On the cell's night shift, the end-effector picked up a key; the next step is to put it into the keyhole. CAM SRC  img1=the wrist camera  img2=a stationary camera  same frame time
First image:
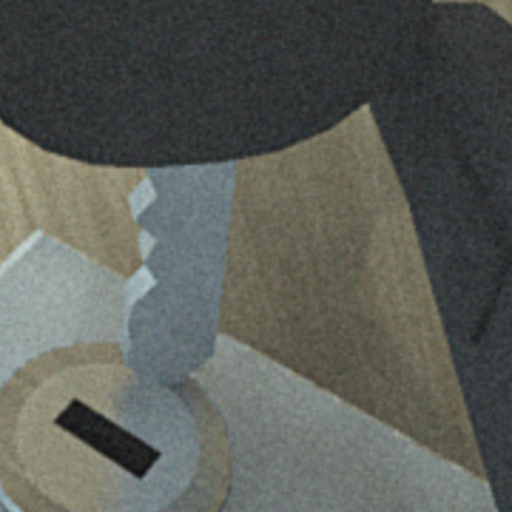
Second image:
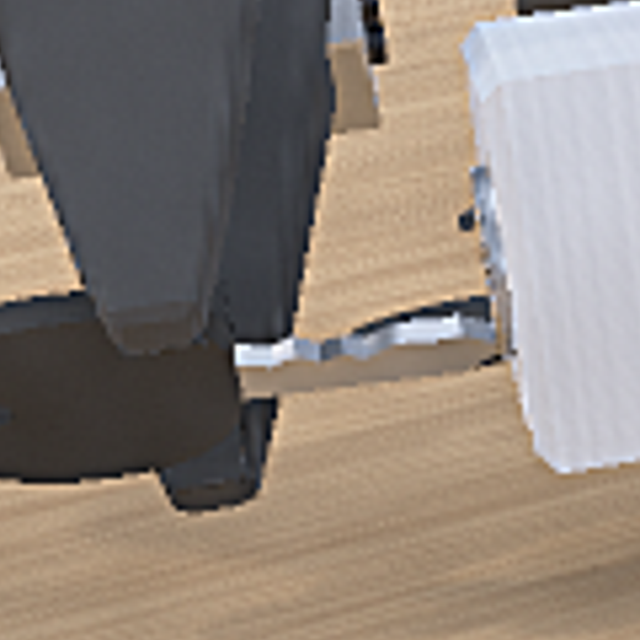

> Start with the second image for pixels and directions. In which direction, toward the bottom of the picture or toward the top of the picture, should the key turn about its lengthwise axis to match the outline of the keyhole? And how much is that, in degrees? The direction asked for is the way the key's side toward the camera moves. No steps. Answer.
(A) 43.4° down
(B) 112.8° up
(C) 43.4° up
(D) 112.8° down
A

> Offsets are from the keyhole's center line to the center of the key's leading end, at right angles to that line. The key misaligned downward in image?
Yes

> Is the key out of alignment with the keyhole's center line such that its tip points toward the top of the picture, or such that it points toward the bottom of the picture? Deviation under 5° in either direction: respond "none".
none

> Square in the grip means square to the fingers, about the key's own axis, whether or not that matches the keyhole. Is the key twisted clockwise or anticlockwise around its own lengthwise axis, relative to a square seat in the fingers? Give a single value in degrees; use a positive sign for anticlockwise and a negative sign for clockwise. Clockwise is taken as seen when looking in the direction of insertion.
3.4

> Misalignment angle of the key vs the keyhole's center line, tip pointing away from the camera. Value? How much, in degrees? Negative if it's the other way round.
0.4

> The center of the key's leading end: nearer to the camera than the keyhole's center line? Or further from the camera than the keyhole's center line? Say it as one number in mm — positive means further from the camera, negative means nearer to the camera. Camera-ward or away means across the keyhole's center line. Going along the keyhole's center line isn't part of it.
1

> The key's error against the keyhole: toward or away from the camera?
Away
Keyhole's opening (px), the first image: (106, 437)
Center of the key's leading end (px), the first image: (161, 373)
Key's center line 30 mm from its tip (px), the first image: (187, 60)
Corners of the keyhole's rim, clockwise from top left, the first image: (74, 397), (162, 453), (140, 481), (52, 422)
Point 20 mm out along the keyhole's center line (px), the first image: (122, 236)
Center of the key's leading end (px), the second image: (494, 338)
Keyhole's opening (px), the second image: (485, 263)
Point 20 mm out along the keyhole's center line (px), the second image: (261, 298)
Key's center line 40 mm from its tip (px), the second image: (40, 394)
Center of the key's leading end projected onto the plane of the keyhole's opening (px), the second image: (496, 338)
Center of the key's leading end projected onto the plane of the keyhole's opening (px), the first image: (161, 375)

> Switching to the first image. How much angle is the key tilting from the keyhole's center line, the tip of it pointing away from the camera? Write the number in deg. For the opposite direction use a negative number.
1.9
